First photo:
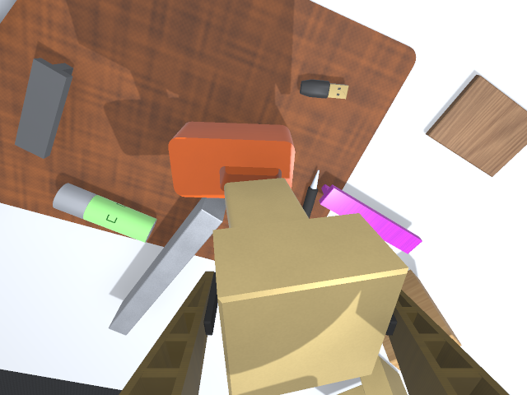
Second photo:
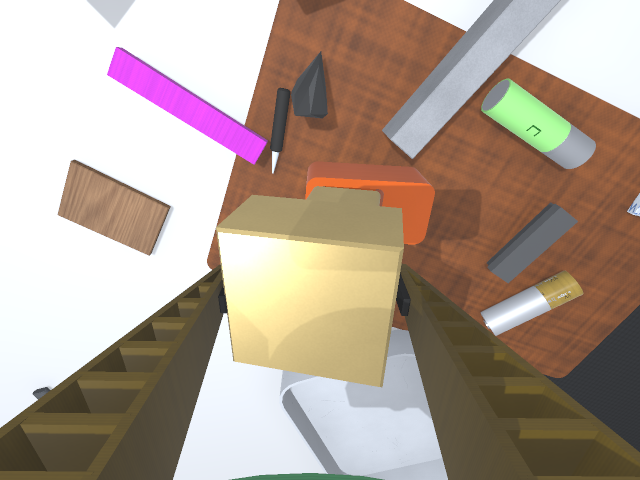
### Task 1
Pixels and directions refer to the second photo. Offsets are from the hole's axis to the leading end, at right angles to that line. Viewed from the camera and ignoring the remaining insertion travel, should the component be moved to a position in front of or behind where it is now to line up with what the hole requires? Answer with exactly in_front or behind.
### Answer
behind
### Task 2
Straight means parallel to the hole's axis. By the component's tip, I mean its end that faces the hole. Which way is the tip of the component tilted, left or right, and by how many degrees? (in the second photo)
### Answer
Right, 11 degrees
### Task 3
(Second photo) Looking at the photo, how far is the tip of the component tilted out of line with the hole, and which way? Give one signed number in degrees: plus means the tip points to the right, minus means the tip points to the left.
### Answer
11°
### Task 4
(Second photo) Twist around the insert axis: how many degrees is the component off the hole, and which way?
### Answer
2°, counterclockwise
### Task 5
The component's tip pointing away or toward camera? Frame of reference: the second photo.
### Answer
away
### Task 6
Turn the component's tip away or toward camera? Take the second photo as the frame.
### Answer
toward
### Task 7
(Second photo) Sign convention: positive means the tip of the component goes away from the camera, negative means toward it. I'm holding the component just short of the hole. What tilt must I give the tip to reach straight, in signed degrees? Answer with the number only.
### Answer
-3
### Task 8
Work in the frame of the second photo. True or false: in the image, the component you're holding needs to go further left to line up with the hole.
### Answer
False
